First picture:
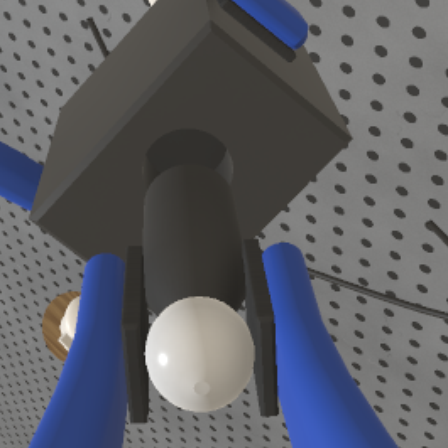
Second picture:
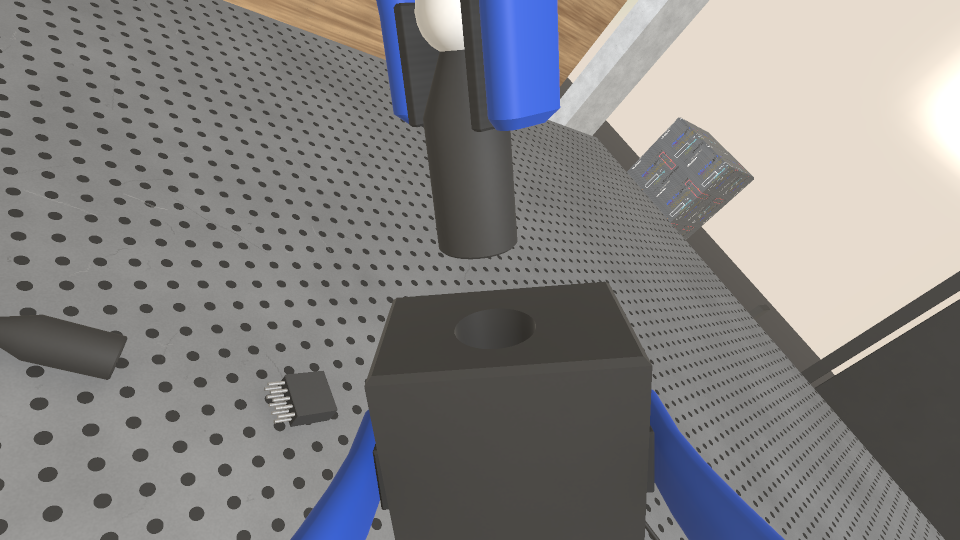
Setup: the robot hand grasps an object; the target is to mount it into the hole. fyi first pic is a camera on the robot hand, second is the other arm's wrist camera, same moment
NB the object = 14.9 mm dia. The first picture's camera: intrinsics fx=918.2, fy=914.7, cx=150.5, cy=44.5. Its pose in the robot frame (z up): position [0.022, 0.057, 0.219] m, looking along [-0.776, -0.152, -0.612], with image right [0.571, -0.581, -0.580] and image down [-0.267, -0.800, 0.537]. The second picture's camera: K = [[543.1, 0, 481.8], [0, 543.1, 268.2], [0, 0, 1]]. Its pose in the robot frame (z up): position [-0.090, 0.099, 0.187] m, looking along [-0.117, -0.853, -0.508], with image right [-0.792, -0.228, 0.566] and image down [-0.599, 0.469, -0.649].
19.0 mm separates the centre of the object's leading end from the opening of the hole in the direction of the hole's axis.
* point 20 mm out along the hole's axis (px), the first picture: x=191, y=221

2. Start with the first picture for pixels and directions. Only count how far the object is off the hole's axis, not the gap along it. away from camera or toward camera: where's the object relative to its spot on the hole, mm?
toward camera, 2.6 mm

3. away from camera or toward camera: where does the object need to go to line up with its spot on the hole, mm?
away from camera, 2.6 mm
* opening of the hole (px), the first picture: x=187, y=170
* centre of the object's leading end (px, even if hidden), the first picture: x=189, y=204
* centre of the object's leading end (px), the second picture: x=478, y=245
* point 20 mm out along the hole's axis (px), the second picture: x=487, y=235
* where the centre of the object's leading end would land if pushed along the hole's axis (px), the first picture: x=186, y=157
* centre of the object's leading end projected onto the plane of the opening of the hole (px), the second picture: x=486, y=332
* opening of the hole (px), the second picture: x=495, y=327
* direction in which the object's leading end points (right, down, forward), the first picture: [0.01, -0.29, 0.96]
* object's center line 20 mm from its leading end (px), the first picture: x=193, y=267
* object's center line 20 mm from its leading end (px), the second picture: x=468, y=138
